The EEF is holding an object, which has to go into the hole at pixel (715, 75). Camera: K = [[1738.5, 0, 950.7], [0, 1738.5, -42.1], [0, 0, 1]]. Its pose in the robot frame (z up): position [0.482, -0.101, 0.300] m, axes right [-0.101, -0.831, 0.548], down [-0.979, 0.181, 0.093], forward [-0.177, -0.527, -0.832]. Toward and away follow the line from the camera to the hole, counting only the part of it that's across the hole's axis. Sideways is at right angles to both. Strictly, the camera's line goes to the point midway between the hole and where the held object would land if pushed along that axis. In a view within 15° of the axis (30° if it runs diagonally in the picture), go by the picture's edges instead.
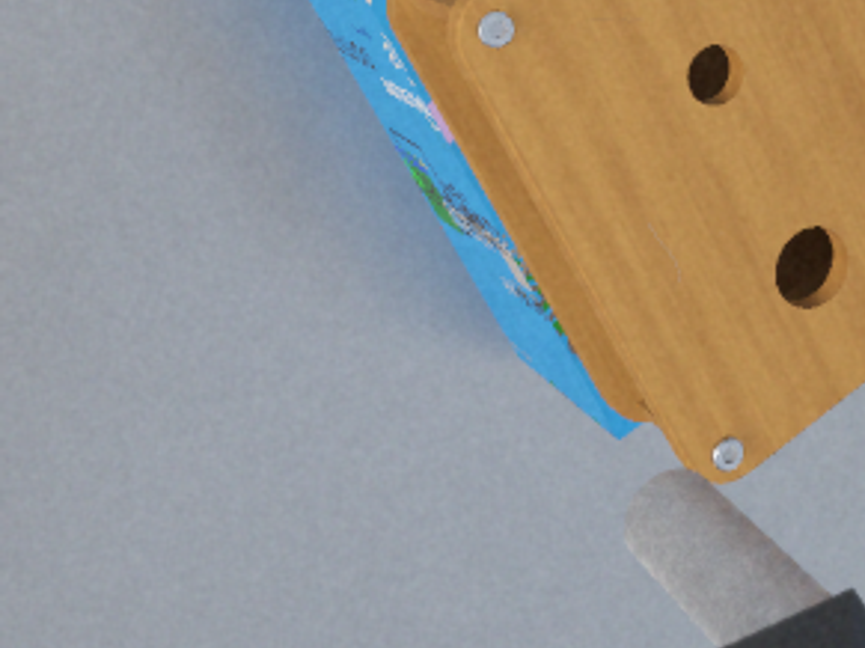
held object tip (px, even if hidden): (668, 514)
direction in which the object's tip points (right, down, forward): [-0.53, -0.13, 0.84]
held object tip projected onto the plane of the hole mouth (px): (387, 269)

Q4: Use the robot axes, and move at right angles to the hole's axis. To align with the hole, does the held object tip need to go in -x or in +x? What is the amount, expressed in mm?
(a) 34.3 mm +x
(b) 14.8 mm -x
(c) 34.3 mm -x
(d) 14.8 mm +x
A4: d
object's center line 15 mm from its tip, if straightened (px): (746, 582)

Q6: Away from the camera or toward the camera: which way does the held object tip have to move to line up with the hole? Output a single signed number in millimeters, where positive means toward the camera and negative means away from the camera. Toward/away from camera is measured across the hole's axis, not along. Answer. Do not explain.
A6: -27.2

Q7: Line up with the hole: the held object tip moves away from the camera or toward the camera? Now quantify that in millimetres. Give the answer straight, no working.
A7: away, 27.2 mm
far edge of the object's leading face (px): (701, 528)
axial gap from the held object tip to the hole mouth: 86.8 mm
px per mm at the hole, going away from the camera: 6.4

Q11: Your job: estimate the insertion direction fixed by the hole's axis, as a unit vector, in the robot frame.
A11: [0.00, 0.00, -1.00]

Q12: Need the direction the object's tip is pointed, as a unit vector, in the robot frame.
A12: [0.04, -0.02, -1.00]

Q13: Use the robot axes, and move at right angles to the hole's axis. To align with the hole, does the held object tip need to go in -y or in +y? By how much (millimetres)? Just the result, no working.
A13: -y, 48.5 mm

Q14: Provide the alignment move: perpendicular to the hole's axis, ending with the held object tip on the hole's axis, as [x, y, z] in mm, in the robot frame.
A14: [14.8, -48.5, 0.0]
